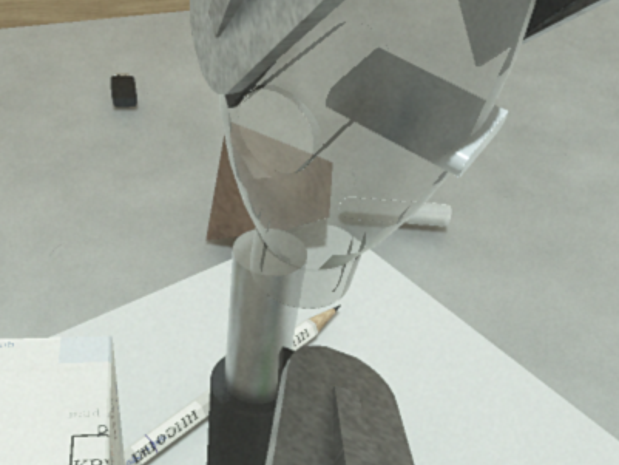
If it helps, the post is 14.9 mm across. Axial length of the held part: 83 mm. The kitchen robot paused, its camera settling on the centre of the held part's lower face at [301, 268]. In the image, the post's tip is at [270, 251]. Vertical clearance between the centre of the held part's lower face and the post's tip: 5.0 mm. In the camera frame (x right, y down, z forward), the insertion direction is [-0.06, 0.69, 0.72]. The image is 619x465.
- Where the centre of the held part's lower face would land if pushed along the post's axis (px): [297, 288]
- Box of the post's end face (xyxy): [232, 228, 307, 276]
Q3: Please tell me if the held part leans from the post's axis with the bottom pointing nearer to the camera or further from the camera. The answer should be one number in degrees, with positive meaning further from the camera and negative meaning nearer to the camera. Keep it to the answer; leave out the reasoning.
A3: 9
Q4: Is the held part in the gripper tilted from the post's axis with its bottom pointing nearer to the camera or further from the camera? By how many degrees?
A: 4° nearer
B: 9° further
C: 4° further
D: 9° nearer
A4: B
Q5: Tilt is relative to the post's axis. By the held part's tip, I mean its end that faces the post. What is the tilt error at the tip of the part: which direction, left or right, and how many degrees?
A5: Left, 4°
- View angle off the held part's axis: 42°
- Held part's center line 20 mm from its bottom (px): [323, 187]
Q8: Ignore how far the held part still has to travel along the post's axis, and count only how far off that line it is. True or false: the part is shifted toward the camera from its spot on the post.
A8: True
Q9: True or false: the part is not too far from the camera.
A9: True
